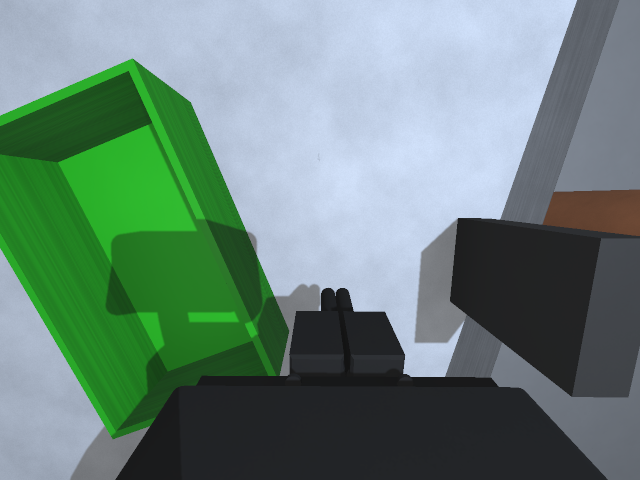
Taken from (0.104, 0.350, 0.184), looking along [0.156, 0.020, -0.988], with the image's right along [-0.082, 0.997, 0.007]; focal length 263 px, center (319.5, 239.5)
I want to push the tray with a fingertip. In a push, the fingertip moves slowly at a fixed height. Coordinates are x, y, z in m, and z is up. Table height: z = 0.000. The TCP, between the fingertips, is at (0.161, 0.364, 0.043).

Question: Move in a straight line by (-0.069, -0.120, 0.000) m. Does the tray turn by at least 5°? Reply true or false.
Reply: true

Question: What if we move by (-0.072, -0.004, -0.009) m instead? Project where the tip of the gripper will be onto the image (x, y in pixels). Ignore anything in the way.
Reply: (338, 172)

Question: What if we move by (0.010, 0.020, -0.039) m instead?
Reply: (357, 295)

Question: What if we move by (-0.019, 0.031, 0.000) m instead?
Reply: (393, 272)

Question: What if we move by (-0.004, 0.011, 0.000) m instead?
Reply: (354, 295)

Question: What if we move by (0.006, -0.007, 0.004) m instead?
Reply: (320, 312)

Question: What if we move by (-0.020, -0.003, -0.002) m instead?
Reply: (332, 265)

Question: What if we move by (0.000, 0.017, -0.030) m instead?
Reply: (357, 286)
